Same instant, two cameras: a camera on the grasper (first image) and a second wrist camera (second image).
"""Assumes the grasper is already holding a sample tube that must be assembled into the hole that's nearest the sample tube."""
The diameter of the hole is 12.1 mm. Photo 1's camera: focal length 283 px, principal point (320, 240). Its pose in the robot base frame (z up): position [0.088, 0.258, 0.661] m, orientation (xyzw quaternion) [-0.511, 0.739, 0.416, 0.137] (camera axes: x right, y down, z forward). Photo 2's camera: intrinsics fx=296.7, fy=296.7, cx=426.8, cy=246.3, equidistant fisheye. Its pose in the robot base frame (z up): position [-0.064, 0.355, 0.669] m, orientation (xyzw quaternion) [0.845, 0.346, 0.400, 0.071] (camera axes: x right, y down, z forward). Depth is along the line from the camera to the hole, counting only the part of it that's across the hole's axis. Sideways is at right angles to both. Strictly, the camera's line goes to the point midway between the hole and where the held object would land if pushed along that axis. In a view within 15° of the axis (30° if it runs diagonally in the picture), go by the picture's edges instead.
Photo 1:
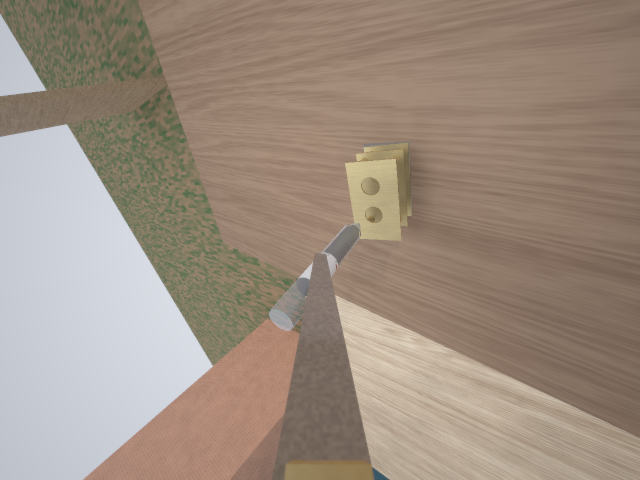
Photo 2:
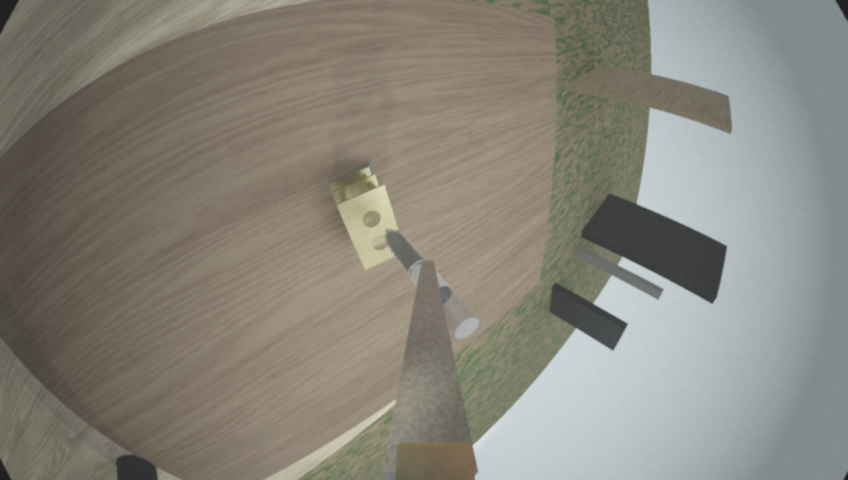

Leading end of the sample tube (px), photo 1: (358, 224)
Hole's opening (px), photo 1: (373, 215)
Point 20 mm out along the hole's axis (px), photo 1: (364, 229)
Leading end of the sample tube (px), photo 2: (387, 230)
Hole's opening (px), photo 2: (371, 218)
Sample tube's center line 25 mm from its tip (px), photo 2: (404, 252)
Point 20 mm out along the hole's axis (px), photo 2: (381, 234)
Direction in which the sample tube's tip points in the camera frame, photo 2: [-0.47, -0.50, 0.73]
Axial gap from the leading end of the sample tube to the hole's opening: 17.3 mm
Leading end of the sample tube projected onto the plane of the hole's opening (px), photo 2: (379, 218)
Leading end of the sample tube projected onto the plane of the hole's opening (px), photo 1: (366, 212)
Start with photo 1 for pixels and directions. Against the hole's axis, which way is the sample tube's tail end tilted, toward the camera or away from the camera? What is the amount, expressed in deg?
1.4 deg away
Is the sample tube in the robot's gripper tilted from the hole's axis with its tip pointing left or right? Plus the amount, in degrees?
2.7 deg right
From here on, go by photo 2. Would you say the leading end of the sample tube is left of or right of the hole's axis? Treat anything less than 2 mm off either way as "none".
Right
